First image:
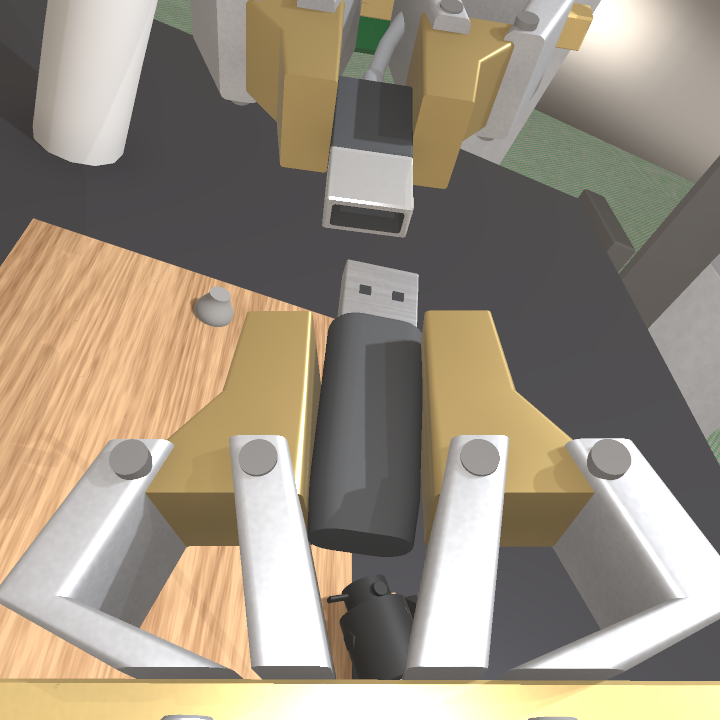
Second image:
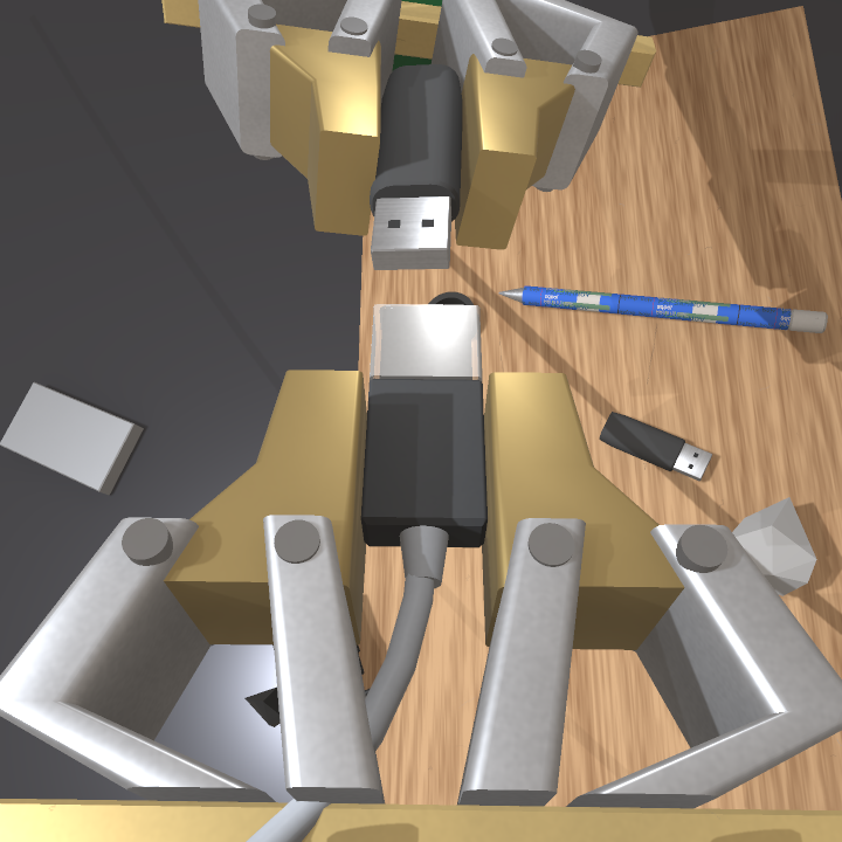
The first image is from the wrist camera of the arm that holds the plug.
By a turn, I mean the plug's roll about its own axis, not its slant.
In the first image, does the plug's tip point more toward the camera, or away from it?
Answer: away
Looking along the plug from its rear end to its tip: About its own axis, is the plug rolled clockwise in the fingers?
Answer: yes
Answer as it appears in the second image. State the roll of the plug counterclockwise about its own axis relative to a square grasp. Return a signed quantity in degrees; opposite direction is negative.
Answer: 13
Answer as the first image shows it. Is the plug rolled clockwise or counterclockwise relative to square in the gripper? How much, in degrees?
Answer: clockwise, 13°
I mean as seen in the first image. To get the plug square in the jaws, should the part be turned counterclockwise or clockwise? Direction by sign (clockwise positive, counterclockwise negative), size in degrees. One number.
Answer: -13
